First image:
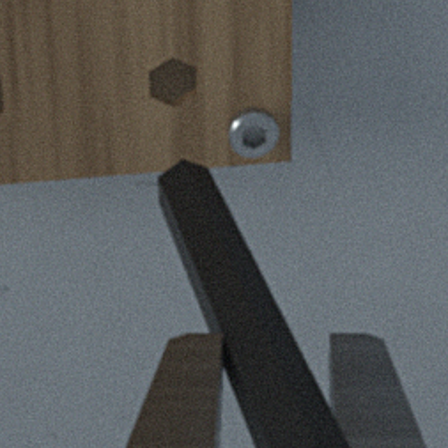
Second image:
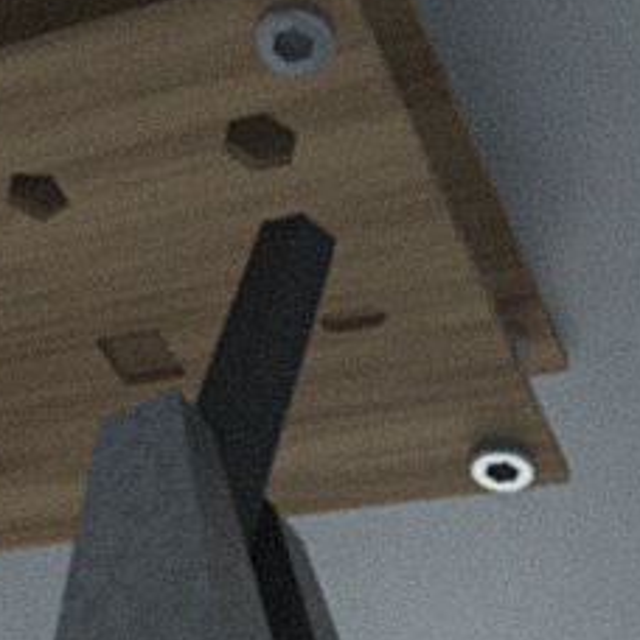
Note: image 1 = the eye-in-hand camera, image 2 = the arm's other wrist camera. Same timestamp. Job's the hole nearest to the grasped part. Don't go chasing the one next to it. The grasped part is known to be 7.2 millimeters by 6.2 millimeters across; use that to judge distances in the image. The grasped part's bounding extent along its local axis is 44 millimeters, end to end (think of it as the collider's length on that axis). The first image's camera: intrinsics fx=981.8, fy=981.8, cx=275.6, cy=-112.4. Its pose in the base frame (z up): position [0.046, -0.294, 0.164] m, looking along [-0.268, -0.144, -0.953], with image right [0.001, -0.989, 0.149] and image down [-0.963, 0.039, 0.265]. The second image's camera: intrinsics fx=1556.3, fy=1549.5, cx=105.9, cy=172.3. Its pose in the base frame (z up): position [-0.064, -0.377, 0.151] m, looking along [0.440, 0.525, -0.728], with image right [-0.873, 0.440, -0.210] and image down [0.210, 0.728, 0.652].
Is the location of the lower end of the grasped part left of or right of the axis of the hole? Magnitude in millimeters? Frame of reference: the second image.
5 mm right
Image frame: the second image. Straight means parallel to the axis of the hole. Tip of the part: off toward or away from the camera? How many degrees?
Away, 9°
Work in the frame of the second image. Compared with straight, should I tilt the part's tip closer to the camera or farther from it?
Closer to the camera.
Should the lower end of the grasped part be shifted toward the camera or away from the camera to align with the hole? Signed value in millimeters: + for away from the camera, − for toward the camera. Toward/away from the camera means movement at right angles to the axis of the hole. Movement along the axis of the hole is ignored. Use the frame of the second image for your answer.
3
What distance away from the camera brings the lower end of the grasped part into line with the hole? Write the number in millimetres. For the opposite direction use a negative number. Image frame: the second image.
3
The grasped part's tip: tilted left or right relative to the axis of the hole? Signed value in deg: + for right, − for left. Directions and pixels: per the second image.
5
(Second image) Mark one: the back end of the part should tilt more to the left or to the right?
right
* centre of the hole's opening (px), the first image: (173, 82)
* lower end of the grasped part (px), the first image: (183, 184)
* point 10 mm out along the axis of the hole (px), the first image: (177, 118)
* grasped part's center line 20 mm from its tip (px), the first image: (229, 288)
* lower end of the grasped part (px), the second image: (296, 246)
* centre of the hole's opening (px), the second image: (259, 143)
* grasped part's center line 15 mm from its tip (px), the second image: (260, 355)
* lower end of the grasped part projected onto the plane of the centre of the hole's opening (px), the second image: (317, 127)
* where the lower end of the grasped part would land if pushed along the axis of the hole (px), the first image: (176, 121)
